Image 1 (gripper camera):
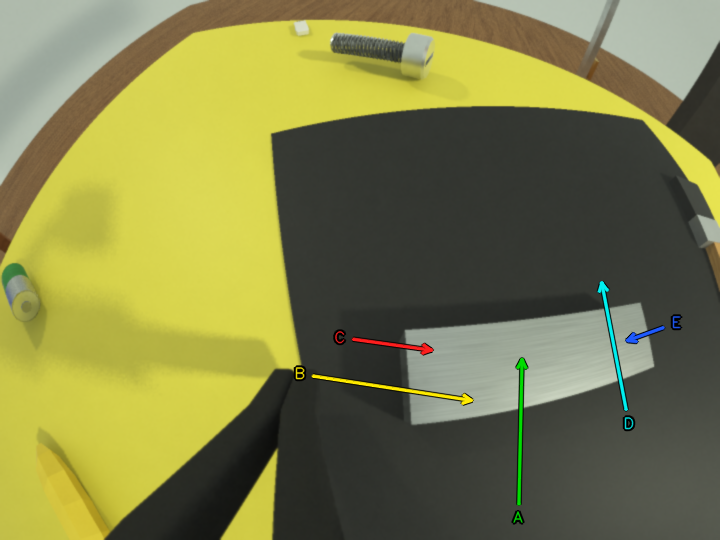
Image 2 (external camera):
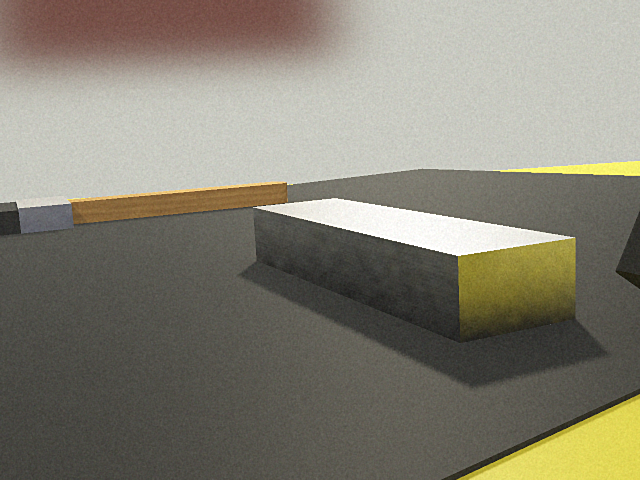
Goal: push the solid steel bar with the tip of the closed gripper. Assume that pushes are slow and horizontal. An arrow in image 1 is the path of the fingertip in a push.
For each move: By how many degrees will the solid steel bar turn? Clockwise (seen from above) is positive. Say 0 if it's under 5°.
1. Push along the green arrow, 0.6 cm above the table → 17
